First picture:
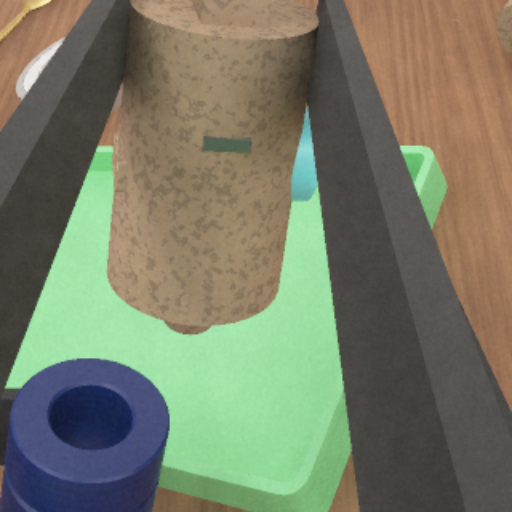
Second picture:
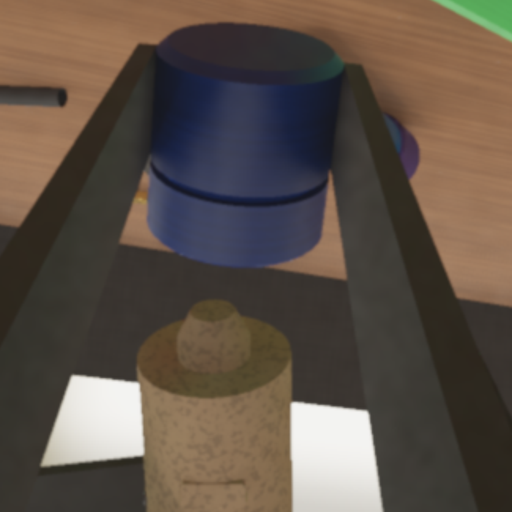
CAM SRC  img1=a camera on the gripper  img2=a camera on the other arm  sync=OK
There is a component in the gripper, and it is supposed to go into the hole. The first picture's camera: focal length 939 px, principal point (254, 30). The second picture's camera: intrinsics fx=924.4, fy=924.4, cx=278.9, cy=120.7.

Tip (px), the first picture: (188, 319)
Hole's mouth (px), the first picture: (91, 414)
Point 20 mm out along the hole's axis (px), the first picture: (108, 314)
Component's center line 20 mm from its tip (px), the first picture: (202, 199)
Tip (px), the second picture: (212, 310)
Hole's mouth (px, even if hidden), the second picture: (234, 224)
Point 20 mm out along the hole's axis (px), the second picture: (223, 344)
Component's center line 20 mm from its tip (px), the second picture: (217, 416)
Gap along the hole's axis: 21.6 mm
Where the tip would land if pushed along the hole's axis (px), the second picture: (223, 188)
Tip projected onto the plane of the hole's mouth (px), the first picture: (165, 427)
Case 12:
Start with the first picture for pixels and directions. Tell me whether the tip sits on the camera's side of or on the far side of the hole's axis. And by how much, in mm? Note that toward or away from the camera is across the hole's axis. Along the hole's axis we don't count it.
0.2 mm to the camera's side
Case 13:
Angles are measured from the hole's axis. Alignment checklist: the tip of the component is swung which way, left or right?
right
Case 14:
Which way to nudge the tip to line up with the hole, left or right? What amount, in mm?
11.8 mm left
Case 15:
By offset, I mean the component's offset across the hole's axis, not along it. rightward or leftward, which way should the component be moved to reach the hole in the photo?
leftward
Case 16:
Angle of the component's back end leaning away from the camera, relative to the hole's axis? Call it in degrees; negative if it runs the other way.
6.0
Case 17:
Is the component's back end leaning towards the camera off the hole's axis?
No
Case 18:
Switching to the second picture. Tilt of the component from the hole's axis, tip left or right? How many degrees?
6.6 degrees left
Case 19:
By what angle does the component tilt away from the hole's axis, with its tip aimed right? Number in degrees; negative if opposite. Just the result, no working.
-6.6
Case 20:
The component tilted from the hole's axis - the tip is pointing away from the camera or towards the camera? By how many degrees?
2.9 degrees away
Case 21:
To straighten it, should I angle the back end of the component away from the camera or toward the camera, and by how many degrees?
Away from the camera, 2.9 degrees
